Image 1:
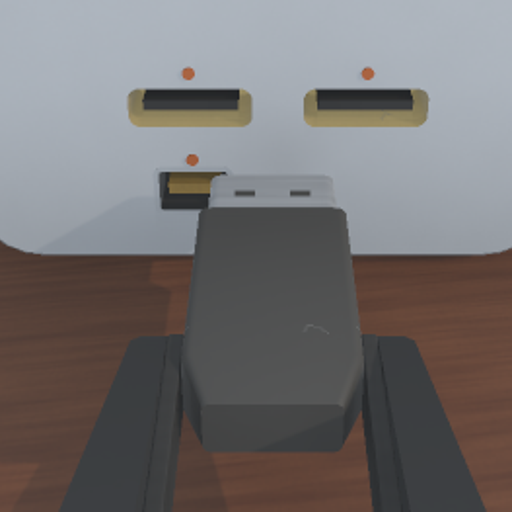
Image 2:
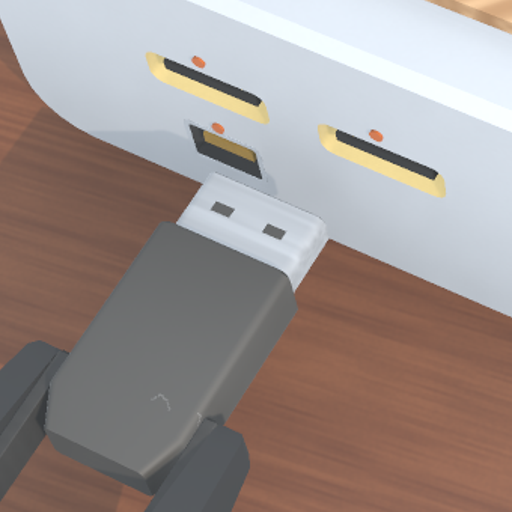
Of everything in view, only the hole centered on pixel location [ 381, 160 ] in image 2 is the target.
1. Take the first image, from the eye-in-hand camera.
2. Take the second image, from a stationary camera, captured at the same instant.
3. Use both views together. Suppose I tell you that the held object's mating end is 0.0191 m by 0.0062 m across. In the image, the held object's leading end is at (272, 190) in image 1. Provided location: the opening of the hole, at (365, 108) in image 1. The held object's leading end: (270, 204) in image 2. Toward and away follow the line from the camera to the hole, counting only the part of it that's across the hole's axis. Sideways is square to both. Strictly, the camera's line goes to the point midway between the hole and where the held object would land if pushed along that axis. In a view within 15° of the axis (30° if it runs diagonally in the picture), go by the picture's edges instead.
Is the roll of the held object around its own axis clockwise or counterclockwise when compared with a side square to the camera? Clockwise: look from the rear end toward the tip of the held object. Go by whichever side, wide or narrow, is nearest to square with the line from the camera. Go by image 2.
Counterclockwise

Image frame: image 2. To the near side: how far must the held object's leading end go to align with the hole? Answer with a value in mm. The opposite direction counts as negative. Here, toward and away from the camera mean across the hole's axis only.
15.4
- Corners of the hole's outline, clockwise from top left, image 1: (304, 88), (429, 88), (426, 127), (303, 127)
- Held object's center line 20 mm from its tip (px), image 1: (272, 277)
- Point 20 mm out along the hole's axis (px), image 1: (379, 180)
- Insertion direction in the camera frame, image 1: [0.00, -0.43, 0.90]
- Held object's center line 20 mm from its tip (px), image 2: (196, 316)
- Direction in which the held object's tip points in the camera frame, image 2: [0.46, -0.79, 0.40]
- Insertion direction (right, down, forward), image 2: [0.46, -0.79, 0.40]
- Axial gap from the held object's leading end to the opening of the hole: 7.8 mm
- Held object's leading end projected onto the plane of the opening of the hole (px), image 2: (297, 163)
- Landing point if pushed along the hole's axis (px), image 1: (272, 163)
